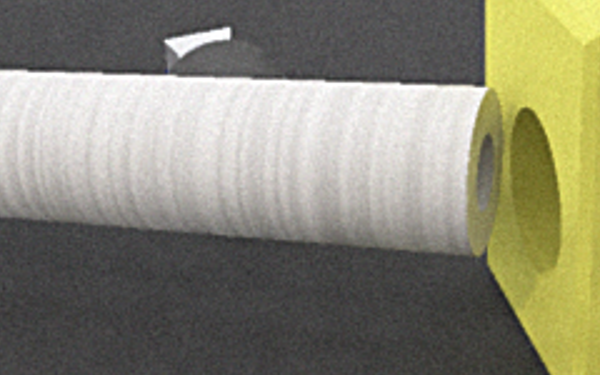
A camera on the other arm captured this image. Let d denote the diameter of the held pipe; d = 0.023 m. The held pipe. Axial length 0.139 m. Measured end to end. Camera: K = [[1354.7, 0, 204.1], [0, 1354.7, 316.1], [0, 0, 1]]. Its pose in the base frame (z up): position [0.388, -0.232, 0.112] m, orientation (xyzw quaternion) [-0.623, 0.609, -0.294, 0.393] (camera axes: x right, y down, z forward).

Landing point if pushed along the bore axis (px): [528, 166]
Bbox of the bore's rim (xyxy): [510, 106, 561, 276]
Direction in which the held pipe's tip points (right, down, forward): [0.92, 0.10, -0.39]
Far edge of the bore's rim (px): [512, 194]
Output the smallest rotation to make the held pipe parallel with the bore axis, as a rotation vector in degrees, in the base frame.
[1, 0, 28]
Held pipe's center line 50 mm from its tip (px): [155, 153]
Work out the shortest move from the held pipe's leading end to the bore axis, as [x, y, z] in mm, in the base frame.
[-2.8, -0.5, -2.6]
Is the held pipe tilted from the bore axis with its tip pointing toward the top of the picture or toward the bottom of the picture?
Down
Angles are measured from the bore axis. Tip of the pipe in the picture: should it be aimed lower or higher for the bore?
higher
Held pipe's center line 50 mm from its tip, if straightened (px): [123, 224]
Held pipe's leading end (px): [485, 172]
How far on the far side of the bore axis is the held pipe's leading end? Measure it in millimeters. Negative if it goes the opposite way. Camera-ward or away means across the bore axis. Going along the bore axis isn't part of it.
1.4
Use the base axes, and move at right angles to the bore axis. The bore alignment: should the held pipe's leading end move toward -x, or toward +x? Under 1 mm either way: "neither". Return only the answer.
-x
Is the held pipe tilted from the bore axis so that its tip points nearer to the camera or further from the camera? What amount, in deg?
Nearer, 25.4 deg
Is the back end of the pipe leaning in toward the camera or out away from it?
away
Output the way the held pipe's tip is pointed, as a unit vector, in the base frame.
[-0.30, -0.95, 0.01]
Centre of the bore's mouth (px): [534, 192]
